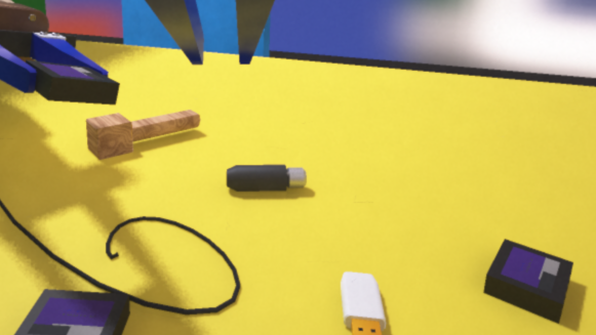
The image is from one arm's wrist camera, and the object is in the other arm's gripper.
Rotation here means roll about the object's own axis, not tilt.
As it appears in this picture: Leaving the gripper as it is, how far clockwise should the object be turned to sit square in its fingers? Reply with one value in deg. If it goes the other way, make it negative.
-4
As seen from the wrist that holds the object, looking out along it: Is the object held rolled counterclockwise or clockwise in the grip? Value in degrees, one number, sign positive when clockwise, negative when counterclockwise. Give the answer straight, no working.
-4
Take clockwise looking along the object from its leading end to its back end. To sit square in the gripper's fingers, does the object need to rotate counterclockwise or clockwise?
counterclockwise
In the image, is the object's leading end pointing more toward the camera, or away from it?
toward
